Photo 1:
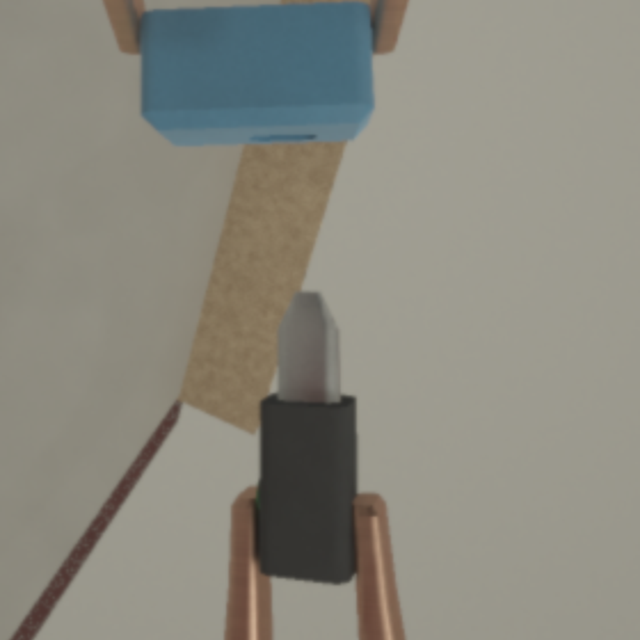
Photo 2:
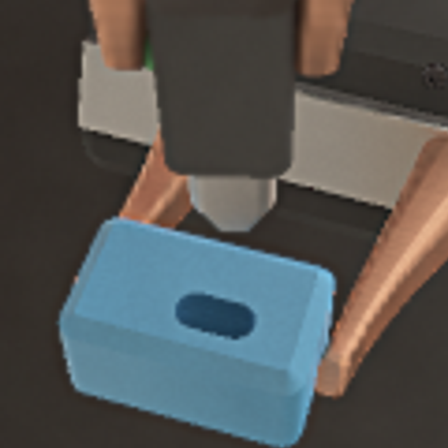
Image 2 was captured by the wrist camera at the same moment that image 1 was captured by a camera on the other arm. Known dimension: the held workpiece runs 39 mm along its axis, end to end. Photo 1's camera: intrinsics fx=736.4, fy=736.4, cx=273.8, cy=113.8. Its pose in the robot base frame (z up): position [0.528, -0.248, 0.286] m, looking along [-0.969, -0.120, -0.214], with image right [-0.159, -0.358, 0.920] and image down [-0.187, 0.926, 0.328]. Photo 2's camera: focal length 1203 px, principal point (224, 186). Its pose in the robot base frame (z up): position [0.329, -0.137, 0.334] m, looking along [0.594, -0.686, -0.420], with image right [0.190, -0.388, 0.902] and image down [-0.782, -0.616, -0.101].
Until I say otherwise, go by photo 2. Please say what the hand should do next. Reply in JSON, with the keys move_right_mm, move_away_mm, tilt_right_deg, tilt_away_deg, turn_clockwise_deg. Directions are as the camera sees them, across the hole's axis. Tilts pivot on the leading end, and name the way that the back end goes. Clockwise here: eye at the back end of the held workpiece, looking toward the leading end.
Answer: {"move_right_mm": -2.6, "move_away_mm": 2.5, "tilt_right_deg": 1, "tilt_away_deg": -1, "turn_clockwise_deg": 13}

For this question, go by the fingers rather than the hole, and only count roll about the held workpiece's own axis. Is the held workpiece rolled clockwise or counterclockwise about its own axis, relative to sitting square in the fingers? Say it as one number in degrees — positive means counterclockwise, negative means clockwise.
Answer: -2
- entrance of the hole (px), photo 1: (283, 137)
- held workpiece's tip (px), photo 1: (308, 291)
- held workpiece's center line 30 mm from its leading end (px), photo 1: (309, 497)
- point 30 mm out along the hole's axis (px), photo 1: (288, 329)
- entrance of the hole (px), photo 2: (215, 315)
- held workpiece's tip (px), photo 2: (234, 225)
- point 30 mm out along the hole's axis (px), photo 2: (211, 180)
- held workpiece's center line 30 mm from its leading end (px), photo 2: (225, 46)
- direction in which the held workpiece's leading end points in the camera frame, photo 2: [0.04, 0.61, 0.79]
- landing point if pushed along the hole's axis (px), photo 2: (234, 331)
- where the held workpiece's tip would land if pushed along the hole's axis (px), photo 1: (303, 138)

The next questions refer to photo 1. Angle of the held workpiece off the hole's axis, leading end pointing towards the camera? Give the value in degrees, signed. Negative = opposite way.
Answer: 0

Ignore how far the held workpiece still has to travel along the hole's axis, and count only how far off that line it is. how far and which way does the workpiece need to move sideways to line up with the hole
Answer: 3.2 mm left
